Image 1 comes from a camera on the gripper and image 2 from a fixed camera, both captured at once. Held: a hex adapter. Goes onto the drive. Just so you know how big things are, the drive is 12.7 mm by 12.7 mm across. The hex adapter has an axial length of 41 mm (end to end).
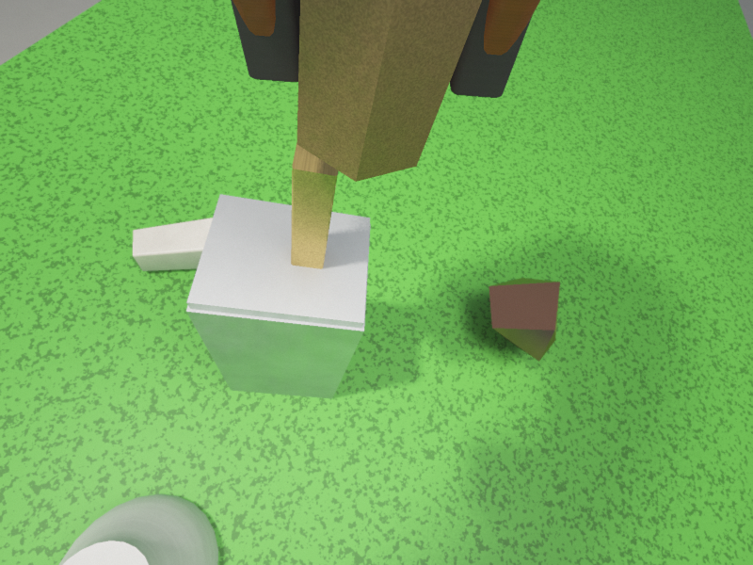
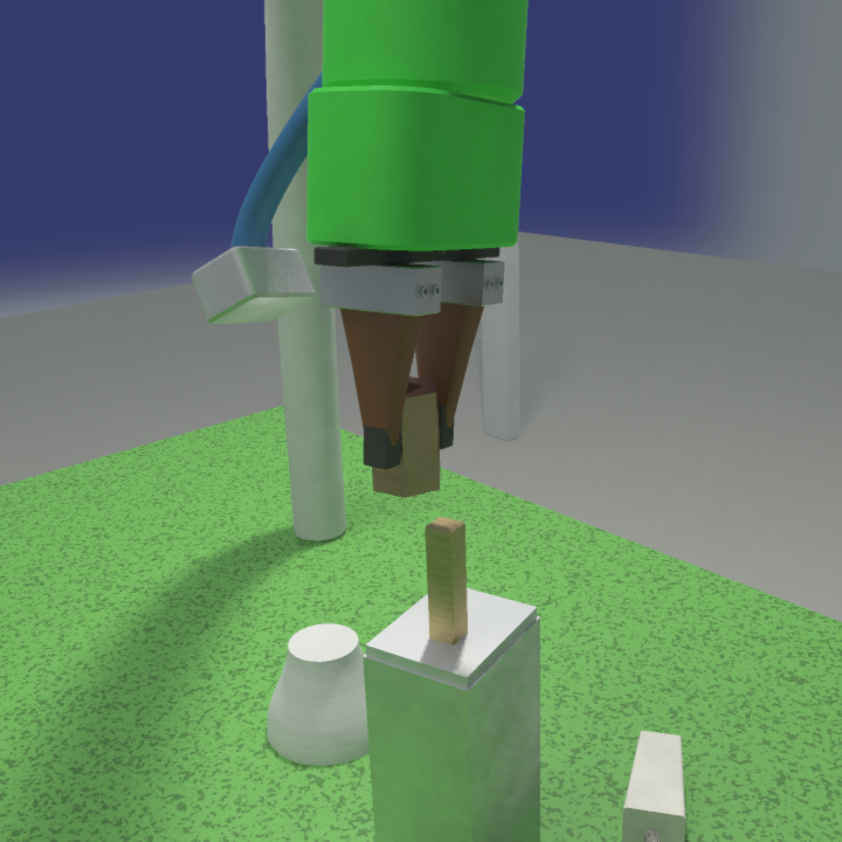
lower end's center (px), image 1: (360,132)
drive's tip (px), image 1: (317,156)
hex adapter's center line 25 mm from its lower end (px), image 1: (383,17)
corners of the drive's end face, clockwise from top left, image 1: (297,136), (341,144), (337,176), (291,168)
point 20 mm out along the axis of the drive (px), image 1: (322,93)
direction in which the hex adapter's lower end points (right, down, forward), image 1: [-0.20, 0.47, 0.86]
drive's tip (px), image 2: (445,525)
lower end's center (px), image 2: (407,483)
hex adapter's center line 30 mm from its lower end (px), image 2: (404,413)
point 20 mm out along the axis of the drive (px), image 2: (443,480)
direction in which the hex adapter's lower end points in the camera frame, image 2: [0.04, 0.94, 0.33]
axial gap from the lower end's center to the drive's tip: 20 mm
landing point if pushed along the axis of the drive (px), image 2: (409,528)
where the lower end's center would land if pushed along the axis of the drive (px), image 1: (348,192)

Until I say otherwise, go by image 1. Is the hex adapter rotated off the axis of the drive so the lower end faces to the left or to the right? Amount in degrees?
0.0 degrees

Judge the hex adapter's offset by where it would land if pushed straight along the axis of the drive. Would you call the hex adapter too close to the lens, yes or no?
Yes

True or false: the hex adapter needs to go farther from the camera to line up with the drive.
True

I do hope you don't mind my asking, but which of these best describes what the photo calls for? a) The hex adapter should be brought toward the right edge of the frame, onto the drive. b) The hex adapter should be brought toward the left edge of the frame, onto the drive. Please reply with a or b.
b
